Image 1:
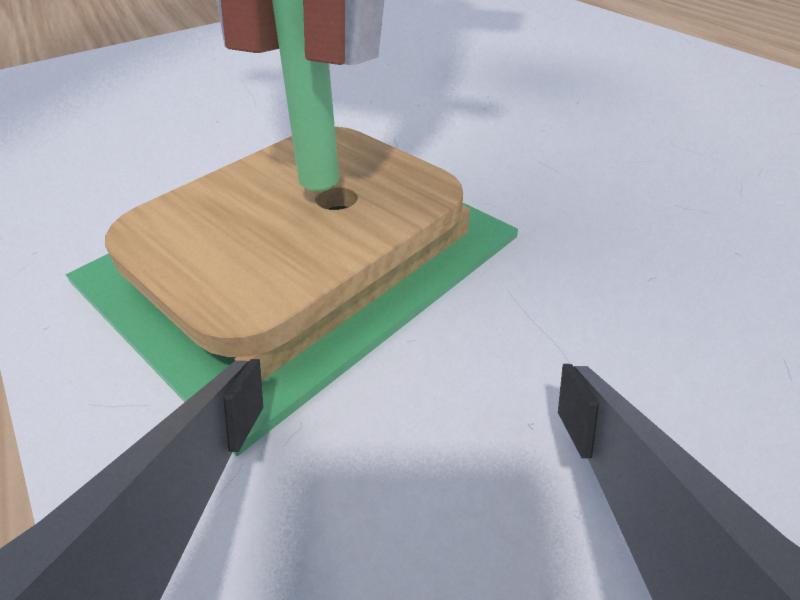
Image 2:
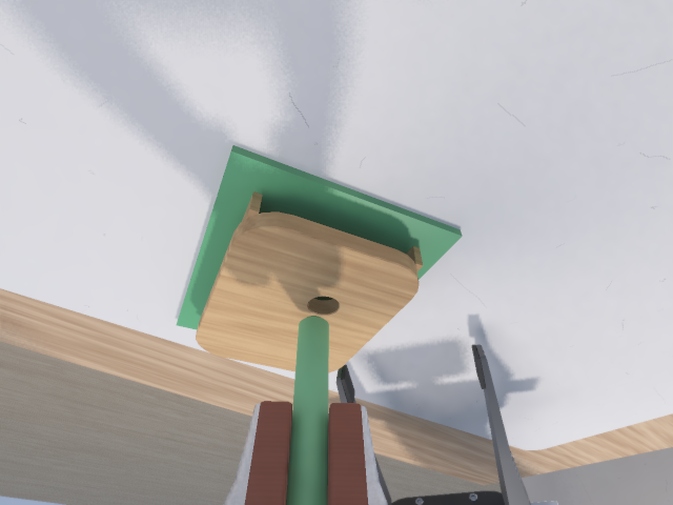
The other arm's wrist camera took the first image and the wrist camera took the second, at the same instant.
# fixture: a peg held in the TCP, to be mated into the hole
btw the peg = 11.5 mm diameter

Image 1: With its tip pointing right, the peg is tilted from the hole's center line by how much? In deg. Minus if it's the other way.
-1
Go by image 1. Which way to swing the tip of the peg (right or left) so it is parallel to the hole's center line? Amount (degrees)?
Right, 1°
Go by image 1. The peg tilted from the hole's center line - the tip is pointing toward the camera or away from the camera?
Toward
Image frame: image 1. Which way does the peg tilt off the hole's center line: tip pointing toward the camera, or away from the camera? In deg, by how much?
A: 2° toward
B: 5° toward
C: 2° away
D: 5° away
A
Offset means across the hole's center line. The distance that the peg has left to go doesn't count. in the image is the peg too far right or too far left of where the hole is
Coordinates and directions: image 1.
too far left
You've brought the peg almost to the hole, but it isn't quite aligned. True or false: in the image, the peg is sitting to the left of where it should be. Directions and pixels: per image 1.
True
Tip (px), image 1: x=319, y=184
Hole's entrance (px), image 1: x=336, y=197
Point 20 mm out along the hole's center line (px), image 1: x=329, y=133
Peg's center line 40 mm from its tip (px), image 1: x=301, y=33
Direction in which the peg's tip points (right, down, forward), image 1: [0.00, 0.74, 0.68]
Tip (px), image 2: x=314, y=321
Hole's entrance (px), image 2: x=323, y=306
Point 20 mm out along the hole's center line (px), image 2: x=322, y=353
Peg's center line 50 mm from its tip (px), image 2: x=308, y=464
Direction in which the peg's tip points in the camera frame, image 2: [-0.01, -0.71, 0.70]
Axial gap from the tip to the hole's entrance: 5 mm
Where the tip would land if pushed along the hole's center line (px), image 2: x=314, y=310
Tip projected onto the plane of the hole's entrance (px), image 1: x=321, y=200
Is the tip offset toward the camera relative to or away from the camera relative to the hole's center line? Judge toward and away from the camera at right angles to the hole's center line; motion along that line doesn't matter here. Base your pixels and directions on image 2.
Away
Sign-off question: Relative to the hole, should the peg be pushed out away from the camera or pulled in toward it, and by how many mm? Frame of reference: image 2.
In toward the camera, 3 mm
